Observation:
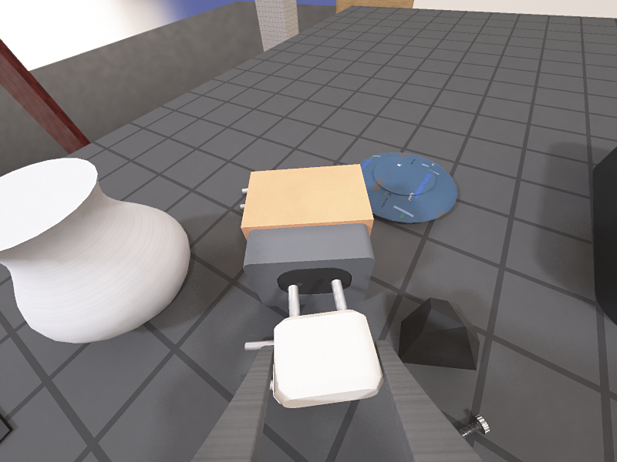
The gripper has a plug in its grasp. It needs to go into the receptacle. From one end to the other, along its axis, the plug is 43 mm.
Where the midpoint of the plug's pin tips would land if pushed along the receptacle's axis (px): (313, 264)

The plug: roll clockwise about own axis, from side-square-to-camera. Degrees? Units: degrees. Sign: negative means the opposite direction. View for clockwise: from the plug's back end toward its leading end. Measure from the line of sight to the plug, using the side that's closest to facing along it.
1
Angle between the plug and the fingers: 22°

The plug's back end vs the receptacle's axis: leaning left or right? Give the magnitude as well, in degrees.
Right, 5°
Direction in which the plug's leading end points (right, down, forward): [-0.10, -0.66, 0.74]
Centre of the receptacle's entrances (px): (314, 282)
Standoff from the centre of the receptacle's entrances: 10.1 mm
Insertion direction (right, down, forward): [-0.03, -0.79, 0.61]

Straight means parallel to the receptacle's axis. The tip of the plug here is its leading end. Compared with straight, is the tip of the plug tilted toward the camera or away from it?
The tip is tilted 10° away from the camera.

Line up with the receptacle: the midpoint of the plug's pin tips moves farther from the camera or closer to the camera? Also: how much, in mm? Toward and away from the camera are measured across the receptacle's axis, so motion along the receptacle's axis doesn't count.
Farther, 19.3 mm

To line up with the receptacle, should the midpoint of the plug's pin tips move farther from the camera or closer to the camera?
Farther
